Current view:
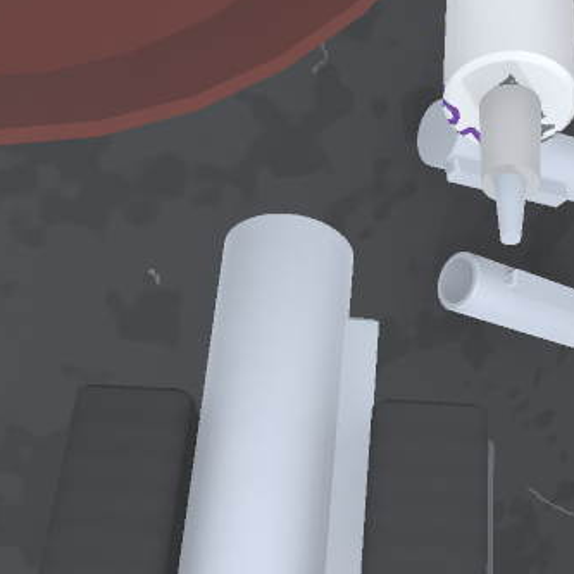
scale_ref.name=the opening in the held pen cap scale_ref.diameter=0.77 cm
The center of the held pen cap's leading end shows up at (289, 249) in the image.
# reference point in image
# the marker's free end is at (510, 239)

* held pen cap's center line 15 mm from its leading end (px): (270, 423)
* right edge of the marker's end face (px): (520, 239)
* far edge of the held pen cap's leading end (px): (293, 284)
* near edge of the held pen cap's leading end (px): (285, 211)
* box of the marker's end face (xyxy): [500, 232, 520, 245]
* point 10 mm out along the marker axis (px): (511, 331)
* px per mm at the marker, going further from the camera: 6.9
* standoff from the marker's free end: 10 mm
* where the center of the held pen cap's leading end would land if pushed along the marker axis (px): (301, 147)
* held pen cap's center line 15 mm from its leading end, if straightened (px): (269, 419)
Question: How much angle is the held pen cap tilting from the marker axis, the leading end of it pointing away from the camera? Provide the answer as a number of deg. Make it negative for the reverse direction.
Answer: -2.7
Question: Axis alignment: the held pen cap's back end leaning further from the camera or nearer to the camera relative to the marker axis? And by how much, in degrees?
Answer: 2.7° further
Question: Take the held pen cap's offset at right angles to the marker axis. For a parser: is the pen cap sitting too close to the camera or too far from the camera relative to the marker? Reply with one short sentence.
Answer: It is too close to the camera.
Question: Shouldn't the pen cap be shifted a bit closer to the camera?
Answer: No
